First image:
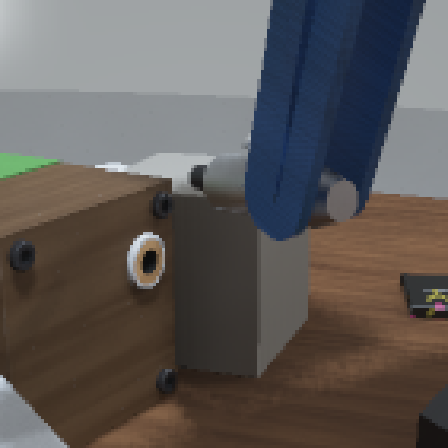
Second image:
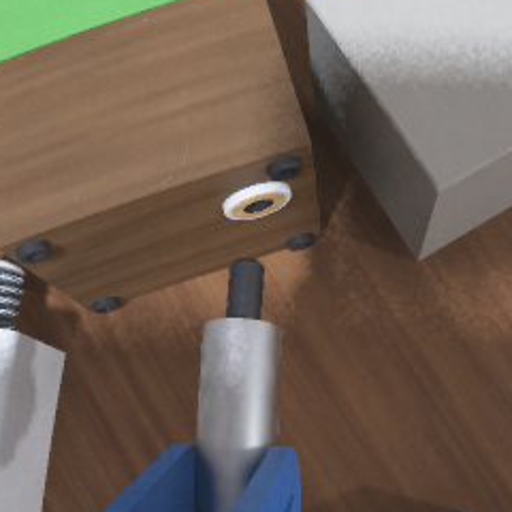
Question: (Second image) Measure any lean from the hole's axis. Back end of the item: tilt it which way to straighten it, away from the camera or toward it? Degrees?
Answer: Away from the camera, 4.8°
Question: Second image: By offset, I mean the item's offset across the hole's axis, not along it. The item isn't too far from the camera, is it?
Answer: No, it isn't.
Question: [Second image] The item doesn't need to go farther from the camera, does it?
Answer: Yes, it does.
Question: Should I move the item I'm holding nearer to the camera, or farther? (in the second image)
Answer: I should move it farther.
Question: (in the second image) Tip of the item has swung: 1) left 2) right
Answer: 2
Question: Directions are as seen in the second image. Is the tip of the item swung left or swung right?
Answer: It's swung right.
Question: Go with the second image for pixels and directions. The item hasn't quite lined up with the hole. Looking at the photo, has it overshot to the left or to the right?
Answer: It has overshot to the left.
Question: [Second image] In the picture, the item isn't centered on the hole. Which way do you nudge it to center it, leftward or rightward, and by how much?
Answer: Rightward, 4.6 mm
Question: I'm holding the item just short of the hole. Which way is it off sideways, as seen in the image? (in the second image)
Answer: Left.
